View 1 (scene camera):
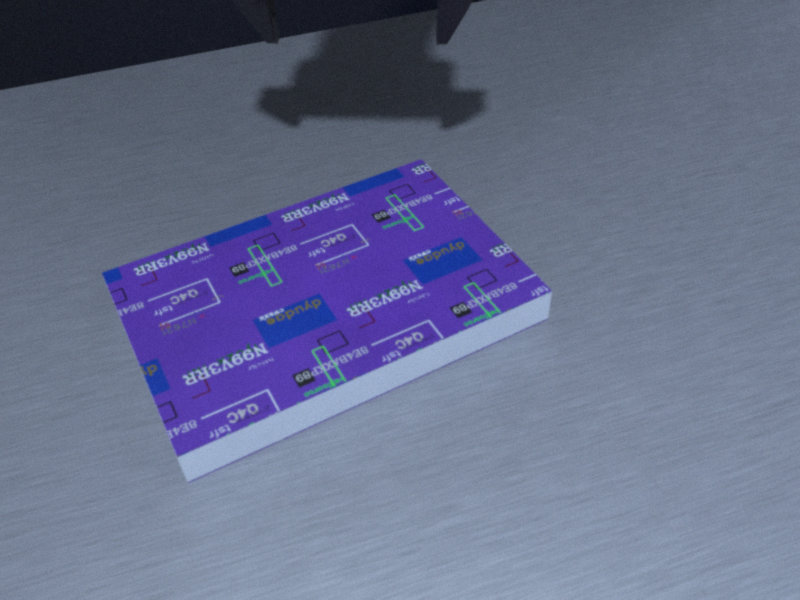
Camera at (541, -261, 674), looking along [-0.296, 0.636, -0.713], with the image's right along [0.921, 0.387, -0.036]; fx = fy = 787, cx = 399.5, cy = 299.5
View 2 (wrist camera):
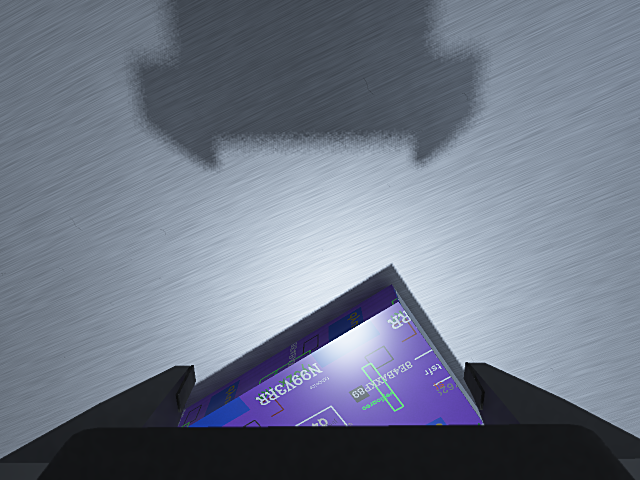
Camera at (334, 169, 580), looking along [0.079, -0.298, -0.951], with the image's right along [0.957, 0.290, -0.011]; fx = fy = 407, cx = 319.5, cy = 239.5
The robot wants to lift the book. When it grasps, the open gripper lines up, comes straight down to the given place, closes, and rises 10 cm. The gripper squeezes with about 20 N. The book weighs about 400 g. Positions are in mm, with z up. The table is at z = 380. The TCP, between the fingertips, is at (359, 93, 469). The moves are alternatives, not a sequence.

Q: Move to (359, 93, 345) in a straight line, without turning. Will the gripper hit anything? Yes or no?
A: Yes

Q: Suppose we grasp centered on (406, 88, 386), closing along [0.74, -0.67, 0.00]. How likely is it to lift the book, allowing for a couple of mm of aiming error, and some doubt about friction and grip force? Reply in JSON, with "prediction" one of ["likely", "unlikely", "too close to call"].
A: {"prediction": "unlikely"}

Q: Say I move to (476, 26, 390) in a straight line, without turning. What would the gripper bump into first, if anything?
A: The book

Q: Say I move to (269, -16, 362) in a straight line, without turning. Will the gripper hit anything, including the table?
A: Yes.
